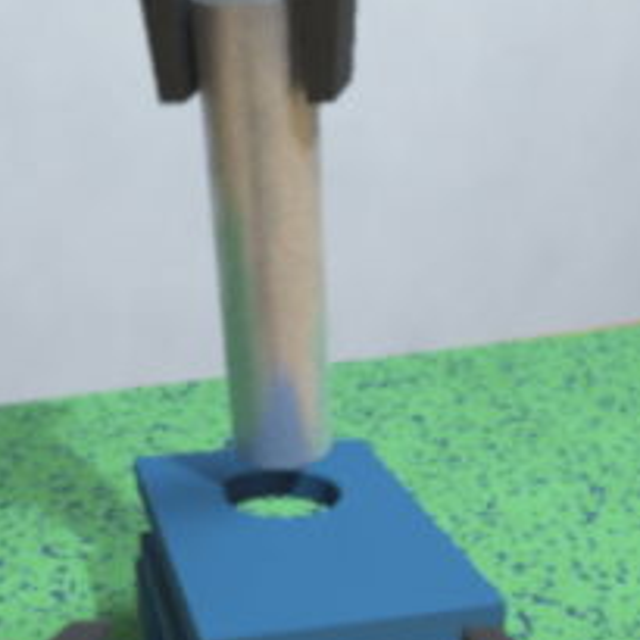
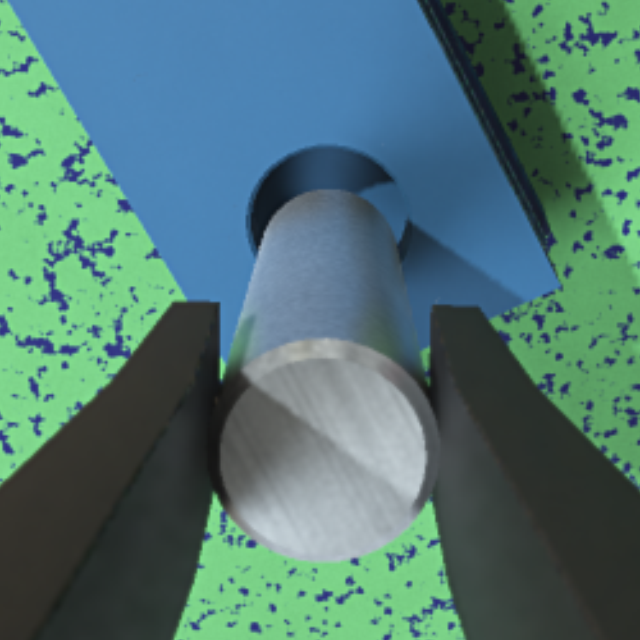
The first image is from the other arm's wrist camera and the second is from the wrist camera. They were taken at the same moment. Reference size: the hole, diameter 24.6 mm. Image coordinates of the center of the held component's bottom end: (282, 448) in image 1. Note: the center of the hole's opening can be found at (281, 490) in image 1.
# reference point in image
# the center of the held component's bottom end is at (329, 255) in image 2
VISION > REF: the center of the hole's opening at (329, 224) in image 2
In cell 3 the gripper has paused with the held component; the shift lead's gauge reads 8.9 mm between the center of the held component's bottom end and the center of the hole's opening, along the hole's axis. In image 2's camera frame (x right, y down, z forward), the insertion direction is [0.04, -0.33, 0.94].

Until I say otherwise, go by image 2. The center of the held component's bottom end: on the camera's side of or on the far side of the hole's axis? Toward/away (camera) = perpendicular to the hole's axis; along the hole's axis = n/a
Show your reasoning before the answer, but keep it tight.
Image 2: tip at (329, 255), hole at (329, 224)
Image 1: tip at (282, 448), hole at (281, 490)
Let g be the gap along the axis, d the offset away from image 2's camera, and s the offset to the right in image 2
s ≈ 0.5 mm
In image 2 it looks 4.5 mm out along the axis: 0.34 g + 0.94 d = 4.5
In image 1 it looks 8.8 mm out along the axis: 0.91 g + 0.39 d + 0.13 s = 8.8
Solving: g = 8.9 mm, d = 1.6 mm
Answer: Far side
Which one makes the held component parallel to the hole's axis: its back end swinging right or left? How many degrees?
Left, 1°
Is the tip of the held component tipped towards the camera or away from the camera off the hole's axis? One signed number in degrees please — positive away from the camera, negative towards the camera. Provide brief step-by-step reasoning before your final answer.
If it were straight, the held component would be seen about 21° from end-on
It's seen about 12° from end-on
Its back end leans 21 - 12 = 9° towards the camera, so its tip points away from the camera
Answer: 9
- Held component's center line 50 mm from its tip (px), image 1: (267, 209)
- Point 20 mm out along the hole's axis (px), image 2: (323, 272)
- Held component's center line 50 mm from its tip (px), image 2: (326, 344)
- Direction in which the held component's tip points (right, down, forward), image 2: [0.01, -0.18, 0.98]
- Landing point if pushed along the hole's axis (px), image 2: (331, 234)
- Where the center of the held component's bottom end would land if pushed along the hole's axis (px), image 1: (281, 487)
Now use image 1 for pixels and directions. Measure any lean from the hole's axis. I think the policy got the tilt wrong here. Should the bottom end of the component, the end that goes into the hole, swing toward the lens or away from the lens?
toward
